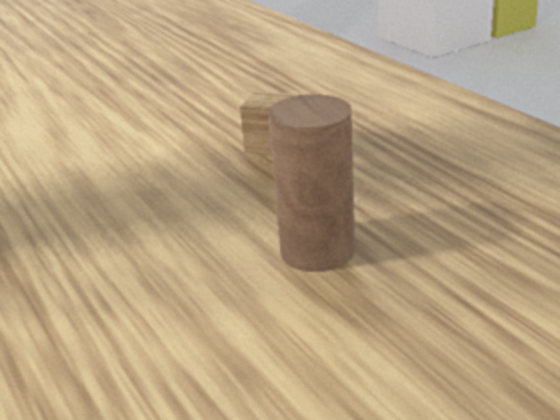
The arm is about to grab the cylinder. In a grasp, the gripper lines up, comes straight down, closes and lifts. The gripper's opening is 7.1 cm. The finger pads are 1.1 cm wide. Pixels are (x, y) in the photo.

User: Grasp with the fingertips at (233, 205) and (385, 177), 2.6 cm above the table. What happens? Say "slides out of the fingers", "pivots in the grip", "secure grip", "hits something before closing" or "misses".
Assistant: secure grip
